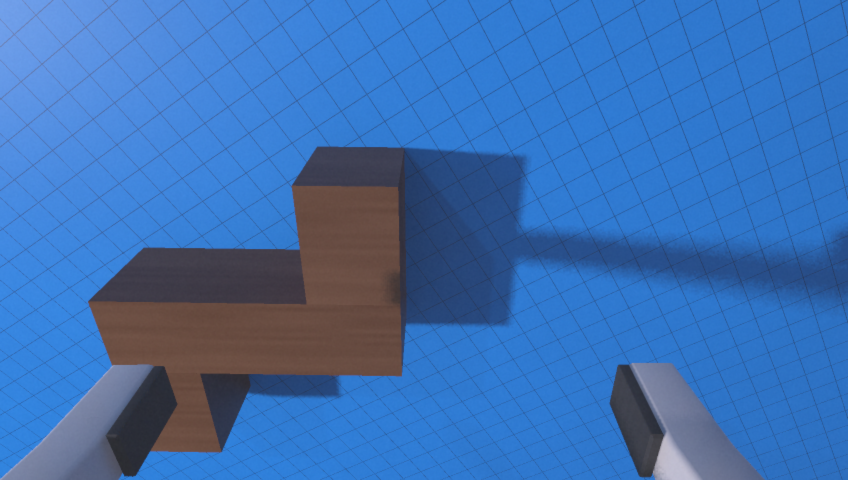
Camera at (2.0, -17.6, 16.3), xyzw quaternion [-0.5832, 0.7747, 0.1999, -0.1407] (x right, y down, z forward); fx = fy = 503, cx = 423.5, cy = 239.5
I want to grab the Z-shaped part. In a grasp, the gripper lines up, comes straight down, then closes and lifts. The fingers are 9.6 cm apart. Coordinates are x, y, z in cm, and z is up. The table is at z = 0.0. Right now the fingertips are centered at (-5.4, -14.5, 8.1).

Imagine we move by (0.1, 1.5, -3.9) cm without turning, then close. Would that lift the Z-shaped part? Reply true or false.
false

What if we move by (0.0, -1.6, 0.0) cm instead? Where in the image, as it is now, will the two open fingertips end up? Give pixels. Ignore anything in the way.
(238, 369) and (689, 368)

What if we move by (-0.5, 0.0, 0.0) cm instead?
(183, 400) and (615, 399)

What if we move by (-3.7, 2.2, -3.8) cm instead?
(222, 394) and (517, 393)

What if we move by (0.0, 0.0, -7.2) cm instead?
(266, 233) and (546, 231)

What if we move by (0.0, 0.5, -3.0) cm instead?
(208, 307) and (560, 305)

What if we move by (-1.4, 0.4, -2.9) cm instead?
(232, 349) and (572, 348)
